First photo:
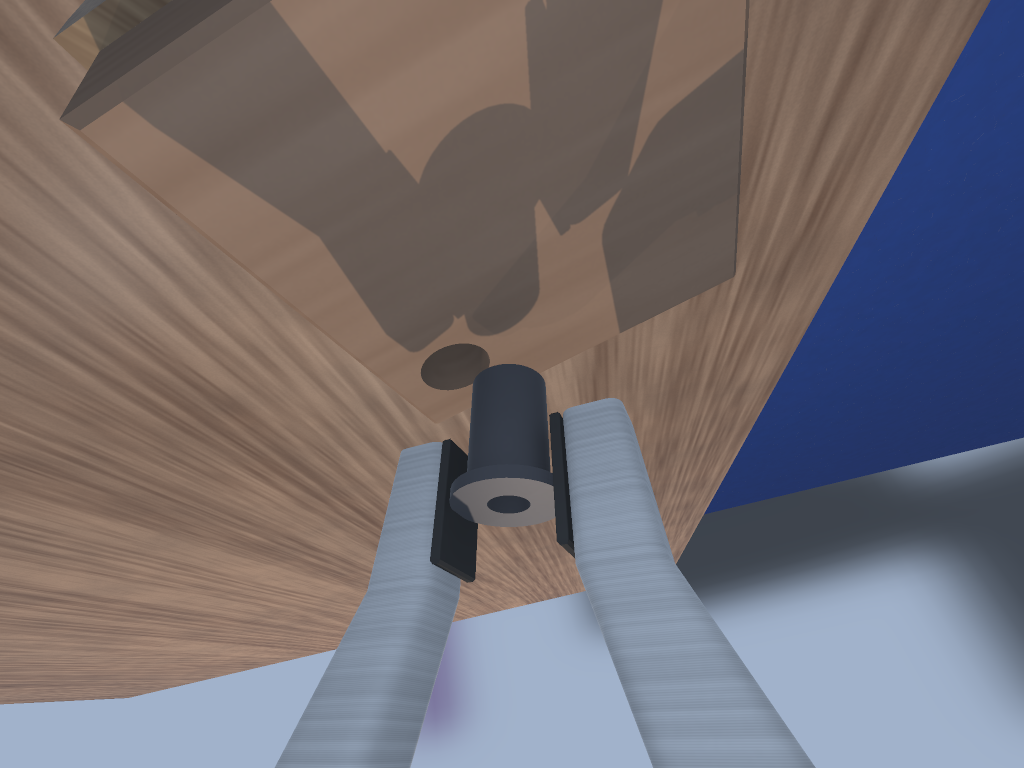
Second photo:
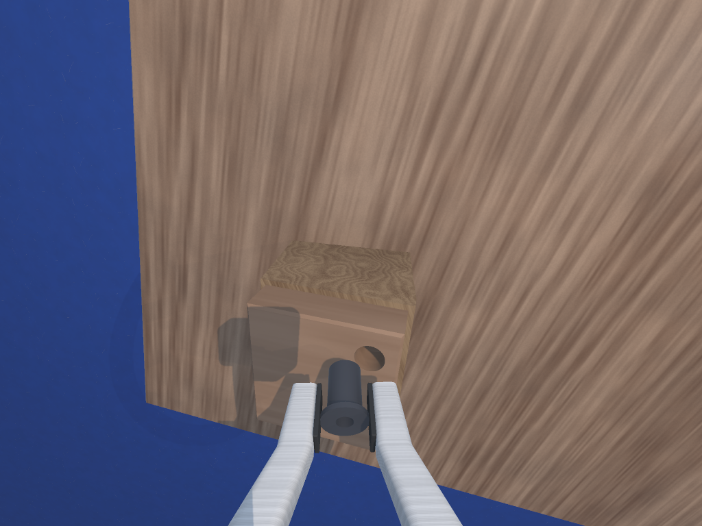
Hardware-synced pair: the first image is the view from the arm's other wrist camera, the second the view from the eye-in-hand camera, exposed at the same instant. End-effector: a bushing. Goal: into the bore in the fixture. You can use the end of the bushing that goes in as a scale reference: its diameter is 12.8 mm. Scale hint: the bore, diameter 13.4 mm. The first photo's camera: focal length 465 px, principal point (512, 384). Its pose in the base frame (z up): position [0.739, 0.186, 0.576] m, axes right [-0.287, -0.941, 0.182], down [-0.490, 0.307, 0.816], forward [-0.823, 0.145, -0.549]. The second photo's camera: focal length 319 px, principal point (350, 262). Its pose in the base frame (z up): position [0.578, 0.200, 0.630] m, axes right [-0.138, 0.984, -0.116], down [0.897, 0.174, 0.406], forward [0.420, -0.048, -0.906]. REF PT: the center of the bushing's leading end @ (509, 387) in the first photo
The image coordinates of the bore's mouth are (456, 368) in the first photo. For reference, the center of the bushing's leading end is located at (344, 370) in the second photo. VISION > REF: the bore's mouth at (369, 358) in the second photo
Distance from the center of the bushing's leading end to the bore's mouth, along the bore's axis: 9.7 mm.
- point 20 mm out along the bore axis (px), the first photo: (483, 458)
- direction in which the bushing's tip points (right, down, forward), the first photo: [0.00, -0.79, 0.62]
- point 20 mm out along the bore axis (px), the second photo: (359, 394)
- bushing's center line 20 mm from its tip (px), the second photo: (344, 417)
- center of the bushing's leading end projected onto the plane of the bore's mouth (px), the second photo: (350, 355)
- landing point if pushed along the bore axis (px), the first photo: (494, 347)
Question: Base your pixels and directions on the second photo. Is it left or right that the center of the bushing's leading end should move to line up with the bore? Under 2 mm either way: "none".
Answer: right
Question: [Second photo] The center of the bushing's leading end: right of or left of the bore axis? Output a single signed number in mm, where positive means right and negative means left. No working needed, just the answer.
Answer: -8.2
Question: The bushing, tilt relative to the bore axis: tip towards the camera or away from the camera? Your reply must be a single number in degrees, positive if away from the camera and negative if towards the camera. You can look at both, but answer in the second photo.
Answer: -5
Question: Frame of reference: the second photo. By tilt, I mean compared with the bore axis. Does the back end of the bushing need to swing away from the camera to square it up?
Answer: No
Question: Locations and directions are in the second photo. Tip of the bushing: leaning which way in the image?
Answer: Left
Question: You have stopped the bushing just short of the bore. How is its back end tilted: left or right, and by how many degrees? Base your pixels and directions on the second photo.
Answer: Right, 16°
